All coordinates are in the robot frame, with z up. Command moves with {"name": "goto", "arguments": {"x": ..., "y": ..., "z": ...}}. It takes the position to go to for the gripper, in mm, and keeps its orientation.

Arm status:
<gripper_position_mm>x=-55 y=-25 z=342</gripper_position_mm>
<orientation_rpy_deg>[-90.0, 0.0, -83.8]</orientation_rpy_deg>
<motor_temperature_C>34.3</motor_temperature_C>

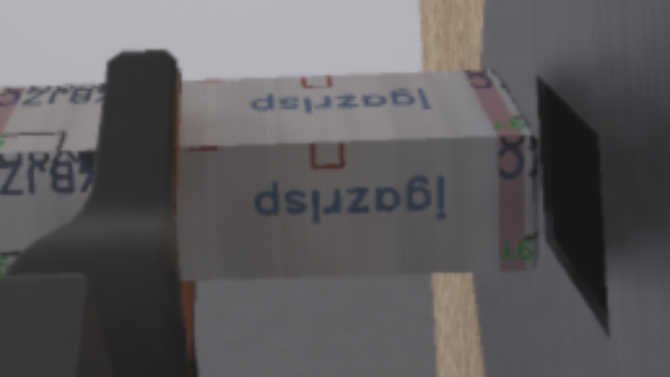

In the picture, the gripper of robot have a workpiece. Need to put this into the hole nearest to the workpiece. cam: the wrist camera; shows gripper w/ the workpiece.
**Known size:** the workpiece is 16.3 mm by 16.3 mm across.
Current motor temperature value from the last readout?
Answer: 34.3 C
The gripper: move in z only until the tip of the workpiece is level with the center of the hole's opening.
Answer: {"name": "goto", "arguments": {"x": -55, "y": -25, "z": 339}}
